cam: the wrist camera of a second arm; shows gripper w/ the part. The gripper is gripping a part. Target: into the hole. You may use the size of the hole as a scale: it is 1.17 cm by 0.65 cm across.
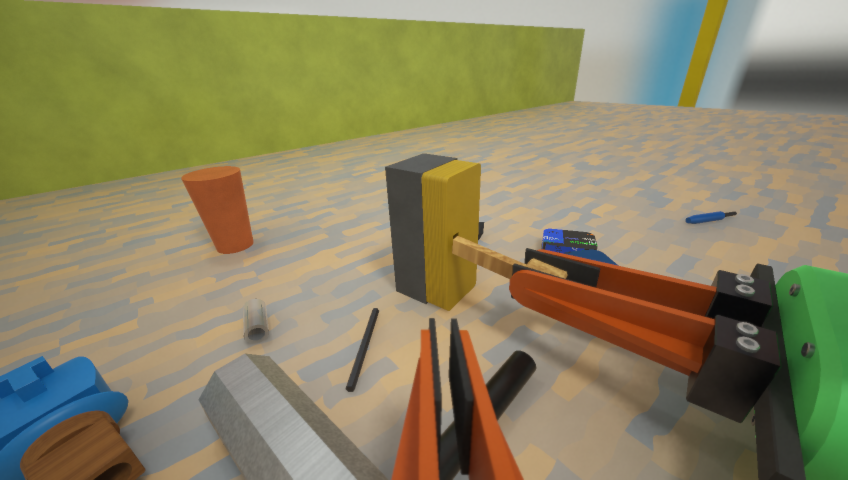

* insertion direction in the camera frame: [-0.80, -0.25, 0.54]
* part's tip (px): (454, 244)
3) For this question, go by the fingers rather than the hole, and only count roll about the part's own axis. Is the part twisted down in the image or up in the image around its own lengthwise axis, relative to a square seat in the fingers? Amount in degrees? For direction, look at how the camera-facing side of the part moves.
Hard to tell from this view: somewhere between 12° up and 16° down. I'd look again from closer, or from another side.
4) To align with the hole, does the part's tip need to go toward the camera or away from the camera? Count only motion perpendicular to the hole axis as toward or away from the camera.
away
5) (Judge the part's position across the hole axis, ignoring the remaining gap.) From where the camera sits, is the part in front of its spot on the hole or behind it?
in front
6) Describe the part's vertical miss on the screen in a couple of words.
Too far down
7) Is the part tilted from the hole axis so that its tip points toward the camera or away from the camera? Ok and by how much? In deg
4° toward
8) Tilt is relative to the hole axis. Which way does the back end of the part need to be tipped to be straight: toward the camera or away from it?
The back end needs to be tipped toward the camera.
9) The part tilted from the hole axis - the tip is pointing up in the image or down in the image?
up
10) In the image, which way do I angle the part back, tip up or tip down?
Tip down
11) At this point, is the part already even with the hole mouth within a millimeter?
yes
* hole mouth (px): (455, 242)
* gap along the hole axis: 1 mm
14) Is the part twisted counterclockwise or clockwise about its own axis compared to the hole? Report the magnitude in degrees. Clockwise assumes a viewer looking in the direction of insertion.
Hard to tell from this view: somewhere between 19° clockwise and 9° counterclockwise. I'd look again from closer, or from another side.
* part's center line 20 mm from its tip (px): (483, 257)
